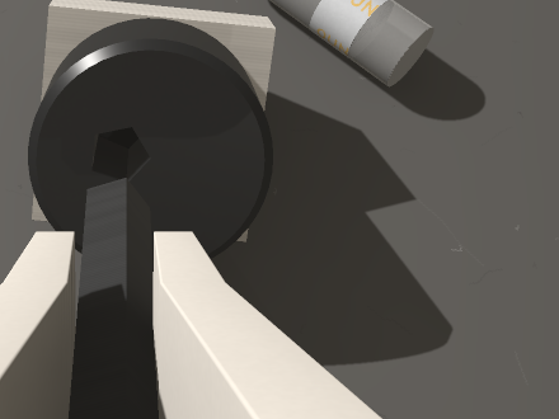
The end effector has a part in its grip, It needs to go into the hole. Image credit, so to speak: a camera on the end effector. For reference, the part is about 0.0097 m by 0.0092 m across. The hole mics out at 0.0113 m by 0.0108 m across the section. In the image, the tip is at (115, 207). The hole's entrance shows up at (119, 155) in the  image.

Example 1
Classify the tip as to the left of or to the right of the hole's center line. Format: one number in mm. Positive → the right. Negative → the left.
0
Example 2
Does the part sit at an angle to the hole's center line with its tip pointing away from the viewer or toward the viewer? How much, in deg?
toward, 6 deg
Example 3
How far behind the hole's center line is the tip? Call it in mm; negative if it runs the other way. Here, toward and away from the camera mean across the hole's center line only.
-4
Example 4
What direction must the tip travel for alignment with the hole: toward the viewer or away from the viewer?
away
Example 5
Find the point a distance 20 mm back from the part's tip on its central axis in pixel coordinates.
(114, 273)
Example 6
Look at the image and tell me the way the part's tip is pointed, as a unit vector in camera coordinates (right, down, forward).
[0.01, -0.36, 0.93]
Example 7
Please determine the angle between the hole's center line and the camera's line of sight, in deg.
16 deg
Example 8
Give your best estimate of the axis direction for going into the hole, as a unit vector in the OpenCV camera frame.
[0.03, -0.26, 0.96]
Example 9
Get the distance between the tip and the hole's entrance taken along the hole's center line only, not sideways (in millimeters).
43 mm
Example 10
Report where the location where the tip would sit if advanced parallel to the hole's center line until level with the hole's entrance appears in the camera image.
(123, 133)
